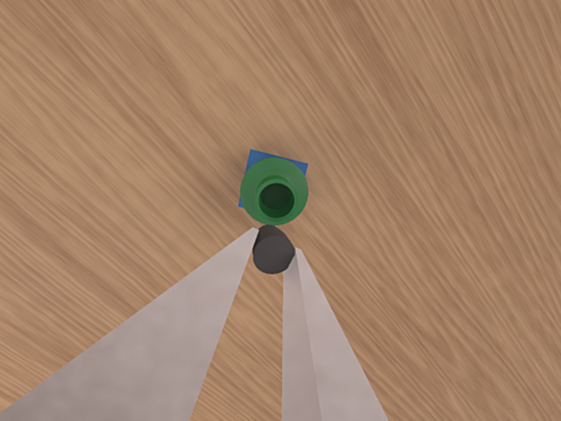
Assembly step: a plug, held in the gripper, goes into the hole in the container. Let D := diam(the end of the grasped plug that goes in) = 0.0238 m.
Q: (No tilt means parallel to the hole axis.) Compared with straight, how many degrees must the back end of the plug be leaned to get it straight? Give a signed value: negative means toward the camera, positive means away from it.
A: -4°
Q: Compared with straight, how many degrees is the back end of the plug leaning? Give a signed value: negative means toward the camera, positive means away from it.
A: +4°
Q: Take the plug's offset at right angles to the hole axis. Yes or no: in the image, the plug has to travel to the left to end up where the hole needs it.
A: No
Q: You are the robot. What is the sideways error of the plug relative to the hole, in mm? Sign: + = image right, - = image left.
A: -8.7 mm
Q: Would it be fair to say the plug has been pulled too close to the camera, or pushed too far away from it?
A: pushed
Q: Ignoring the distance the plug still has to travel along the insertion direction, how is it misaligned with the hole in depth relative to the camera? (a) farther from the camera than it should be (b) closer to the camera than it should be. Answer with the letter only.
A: a
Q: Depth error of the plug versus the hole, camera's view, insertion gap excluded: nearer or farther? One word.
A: farther
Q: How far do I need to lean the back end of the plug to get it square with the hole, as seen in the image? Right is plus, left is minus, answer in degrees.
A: -7°
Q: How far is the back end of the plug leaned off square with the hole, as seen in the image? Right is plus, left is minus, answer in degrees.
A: 7°
